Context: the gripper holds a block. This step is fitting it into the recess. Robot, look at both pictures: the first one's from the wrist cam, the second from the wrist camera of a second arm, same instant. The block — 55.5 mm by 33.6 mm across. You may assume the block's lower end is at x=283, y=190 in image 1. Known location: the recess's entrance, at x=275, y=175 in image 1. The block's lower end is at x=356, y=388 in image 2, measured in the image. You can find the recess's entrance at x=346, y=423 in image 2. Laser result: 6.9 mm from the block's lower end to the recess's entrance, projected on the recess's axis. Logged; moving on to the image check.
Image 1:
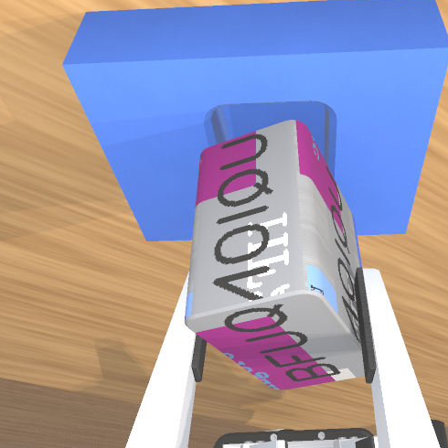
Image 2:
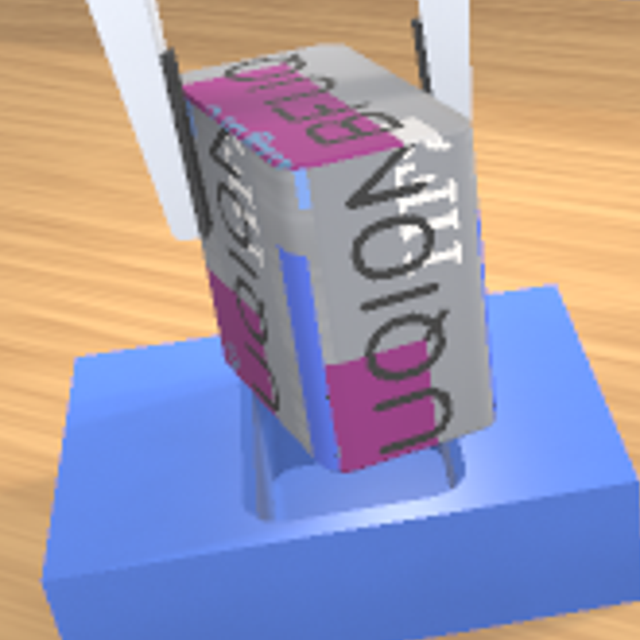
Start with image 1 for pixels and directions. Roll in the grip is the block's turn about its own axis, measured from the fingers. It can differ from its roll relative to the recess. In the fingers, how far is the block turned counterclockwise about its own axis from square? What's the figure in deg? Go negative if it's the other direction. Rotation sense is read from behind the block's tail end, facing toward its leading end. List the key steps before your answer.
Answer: Across its leading end, its midline runs from x=239, y=204 to x=331, y=176
Square in the fingers, that would run from x=233, y=191 to x=333, y=189
So it's rolled about 23° counterclockwise
So: +23
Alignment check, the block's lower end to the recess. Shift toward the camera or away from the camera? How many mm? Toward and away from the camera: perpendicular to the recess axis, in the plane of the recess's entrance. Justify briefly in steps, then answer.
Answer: Image 1: leading end at x=283, y=190, recess at x=275, y=175
Image 2: leading end at x=356, y=388, recess at x=346, y=423
Let g be the gap along the axis, d the offset away from image 1's camera, and s the offset to the right in image 1
s ≈ 2.9 mm
In image 1 it looks 5.0 mm out along the axis: 0.74 g + 0.67 d - 0.01 s = 5.0
In image 2 it looks 6.0 mm out along the axis: 0.88 g - 0.48 d - 0.04 s = 6.0
Solving: g = 6.9 mm, d = -0.1 mm
So: Away, 0.1 mm
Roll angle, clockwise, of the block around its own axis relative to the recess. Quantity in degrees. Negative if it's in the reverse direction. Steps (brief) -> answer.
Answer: Across its leading end, its midline runs from x=239, y=204 to x=331, y=176
Matched to the recess, that would run from x=234, y=193 to x=333, y=187
So it's rolled about 20° counterclockwise
So: -20
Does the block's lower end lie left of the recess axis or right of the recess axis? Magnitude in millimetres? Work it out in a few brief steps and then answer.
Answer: Leading end at x=283, y=190, recess at x=275, y=175
Gap along the axis ≈ 6.9 mm
Pushed straight in, it lands at x=283, y=174
Its miss has a component of 8.8 px right
Scale that way ≈ 3.01 px/mm
Offset = 8.8 / 3.01 = 2.9 mm
So: Right, 2.9 mm
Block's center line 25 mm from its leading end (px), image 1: x=286, y=255
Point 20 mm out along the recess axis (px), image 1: x=274, y=223
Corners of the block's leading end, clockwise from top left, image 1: x=197, y=151, x=299, y=116, x=355, y=223, x=272, y=245
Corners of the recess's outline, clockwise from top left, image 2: x=248, y=368, x=423, y=341, x=459, y=486, x=255, y=520
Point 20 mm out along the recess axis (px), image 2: x=327, y=327
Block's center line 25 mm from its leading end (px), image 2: x=337, y=262
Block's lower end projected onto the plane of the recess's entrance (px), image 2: x=362, y=421
